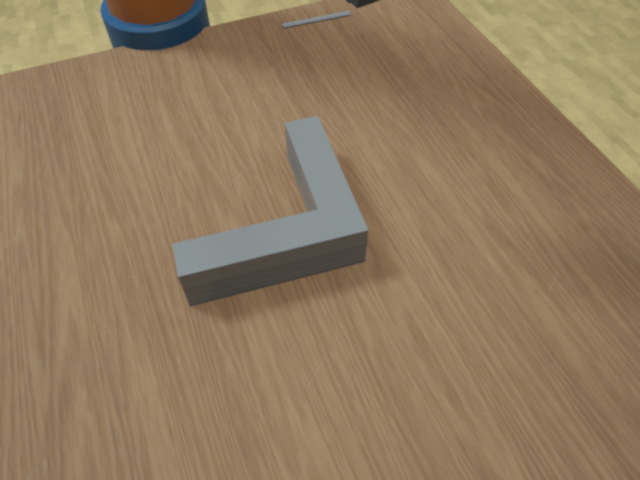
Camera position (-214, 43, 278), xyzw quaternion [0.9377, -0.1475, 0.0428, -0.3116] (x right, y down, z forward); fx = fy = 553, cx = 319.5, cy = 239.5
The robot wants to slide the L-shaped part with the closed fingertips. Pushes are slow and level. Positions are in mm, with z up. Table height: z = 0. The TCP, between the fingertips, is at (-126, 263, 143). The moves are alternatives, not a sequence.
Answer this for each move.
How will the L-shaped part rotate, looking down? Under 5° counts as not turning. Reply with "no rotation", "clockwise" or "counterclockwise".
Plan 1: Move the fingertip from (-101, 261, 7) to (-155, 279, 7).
counterclockwise
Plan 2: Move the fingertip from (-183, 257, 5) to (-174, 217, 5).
counterclockwise
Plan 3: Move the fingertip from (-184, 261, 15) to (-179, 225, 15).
counterclockwise
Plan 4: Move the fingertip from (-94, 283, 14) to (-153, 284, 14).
counterclockwise
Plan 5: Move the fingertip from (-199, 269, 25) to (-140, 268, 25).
clockwise
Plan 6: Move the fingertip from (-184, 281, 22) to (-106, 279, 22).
clockwise
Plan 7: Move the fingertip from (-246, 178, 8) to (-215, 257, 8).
clockwise
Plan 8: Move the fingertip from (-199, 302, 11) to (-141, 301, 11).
clockwise
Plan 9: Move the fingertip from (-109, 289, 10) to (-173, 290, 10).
counterclockwise
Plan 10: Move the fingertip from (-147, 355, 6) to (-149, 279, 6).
clockwise
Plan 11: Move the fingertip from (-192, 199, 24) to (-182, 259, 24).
clockwise
